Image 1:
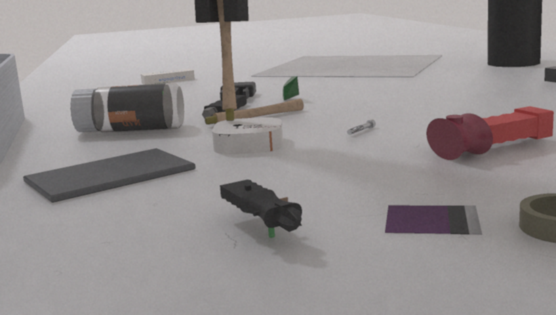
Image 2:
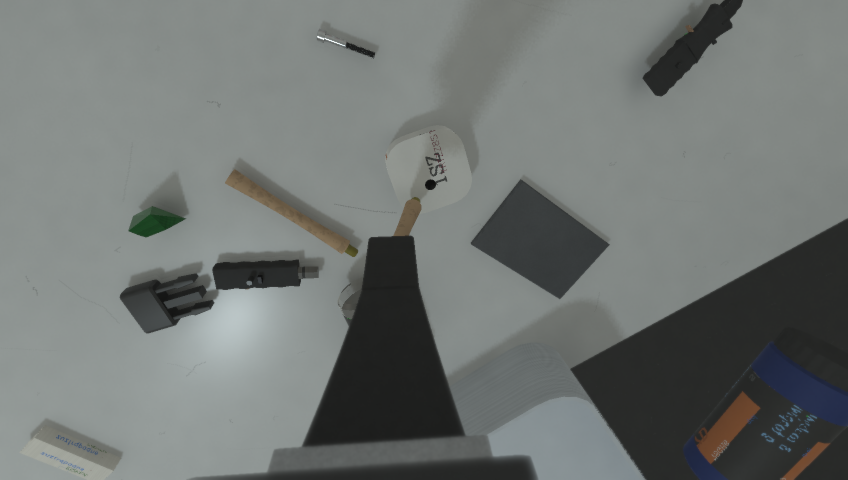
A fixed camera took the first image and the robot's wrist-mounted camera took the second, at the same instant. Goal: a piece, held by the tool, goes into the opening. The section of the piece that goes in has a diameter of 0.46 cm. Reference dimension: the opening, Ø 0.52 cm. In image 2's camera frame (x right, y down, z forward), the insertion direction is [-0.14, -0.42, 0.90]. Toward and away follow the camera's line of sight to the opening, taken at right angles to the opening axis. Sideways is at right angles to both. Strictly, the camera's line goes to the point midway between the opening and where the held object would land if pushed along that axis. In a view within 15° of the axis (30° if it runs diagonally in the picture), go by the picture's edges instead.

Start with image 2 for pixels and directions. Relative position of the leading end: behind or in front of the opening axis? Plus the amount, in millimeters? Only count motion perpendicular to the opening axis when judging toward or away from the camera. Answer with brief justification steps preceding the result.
Image 2: leading end at [415, 200], opening at [430, 184]
Image 1: leading end at [230, 120], opening at [237, 125]
Let g be the gap along the axis, d the offset away from image 2's camera, and s the offset to the right in image 2
s ≈ -9.2 mm
In image 2 it looks 3.3 mm out along the axis: 0.33 g + 0.94 d + 0.07 s = 3.3
In image 1 it looks 2.7 mm out along the axis: 0.98 g - 0.21 s = 2.7
Solving: g = 0.8 mm, d = 3.9 mm
Answer: behind, 3.9 mm

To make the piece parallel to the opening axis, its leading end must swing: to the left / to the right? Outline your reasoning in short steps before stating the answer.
Leading end at [415, 200]
30 mm back along its center line: [402, 233]
If it were straight, that would be at [425, 226]
The difference has a component of 24.2 px to the left
At about 2.52 px/mm, that's 24.2 / 2.52 = 9.6 mm
Its rear end leans asin(9.6 / 30) = 19° that way, so its leading end points to the right
Answer: left
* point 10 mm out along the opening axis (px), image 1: [236, 106]
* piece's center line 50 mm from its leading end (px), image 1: [225, 28]
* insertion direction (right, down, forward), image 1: [0.06, 0.96, 0.26]
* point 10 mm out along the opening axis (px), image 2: [434, 191]
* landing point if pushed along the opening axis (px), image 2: [415, 200]
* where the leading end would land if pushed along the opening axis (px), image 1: [230, 122]

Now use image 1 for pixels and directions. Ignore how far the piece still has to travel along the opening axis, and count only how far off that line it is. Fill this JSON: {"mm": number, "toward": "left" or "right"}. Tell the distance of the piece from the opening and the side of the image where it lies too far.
{"mm": 3.7, "toward": "left"}

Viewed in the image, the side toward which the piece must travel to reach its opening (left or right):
Right
